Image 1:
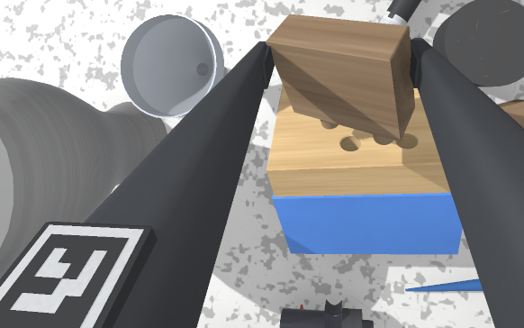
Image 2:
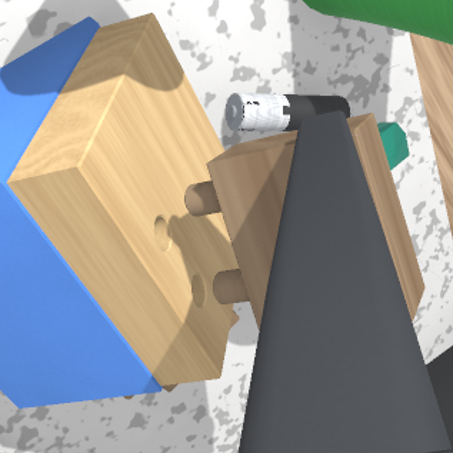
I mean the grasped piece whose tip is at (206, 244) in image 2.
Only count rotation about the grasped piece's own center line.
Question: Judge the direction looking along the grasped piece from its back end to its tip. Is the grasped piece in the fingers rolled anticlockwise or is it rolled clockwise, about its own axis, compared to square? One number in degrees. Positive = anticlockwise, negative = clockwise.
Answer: -26

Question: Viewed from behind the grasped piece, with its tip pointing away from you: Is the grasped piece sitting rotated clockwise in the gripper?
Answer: yes

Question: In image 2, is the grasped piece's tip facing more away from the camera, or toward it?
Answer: away

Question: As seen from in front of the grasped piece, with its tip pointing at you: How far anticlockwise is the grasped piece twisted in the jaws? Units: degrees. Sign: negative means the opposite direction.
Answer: 26

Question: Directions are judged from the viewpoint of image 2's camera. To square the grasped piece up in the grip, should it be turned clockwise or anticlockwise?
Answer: anticlockwise
